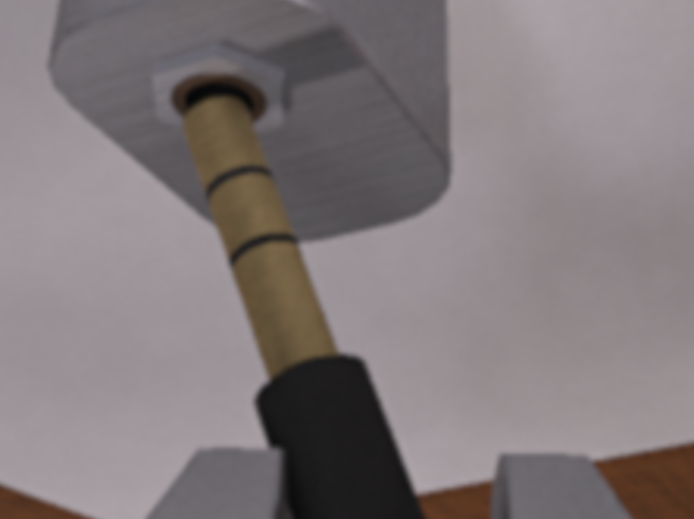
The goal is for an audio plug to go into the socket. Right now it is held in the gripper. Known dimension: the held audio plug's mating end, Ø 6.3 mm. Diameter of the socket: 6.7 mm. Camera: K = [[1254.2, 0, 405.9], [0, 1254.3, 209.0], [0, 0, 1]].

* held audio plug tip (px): (212, 111)
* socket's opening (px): (219, 101)
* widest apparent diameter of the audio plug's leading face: 47 px
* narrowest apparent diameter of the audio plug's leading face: 28 px
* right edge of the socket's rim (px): (253, 105)
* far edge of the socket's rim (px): (217, 121)
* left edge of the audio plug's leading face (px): (189, 115)

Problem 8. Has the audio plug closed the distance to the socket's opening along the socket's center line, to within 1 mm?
yes
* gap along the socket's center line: 0.9 mm
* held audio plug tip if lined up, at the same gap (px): (218, 109)
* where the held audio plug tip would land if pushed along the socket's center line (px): (213, 103)

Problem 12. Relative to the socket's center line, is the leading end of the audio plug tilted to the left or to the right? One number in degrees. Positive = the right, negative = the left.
-20

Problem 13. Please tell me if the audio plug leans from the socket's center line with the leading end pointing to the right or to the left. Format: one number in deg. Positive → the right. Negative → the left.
-20

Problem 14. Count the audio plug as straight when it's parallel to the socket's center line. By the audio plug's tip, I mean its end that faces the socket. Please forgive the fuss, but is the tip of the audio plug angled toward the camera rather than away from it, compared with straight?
No

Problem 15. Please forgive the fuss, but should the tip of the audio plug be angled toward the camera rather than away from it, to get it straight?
Yes

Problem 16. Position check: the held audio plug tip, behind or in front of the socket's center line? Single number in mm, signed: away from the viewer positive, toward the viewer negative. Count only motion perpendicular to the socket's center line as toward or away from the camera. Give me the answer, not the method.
0.4
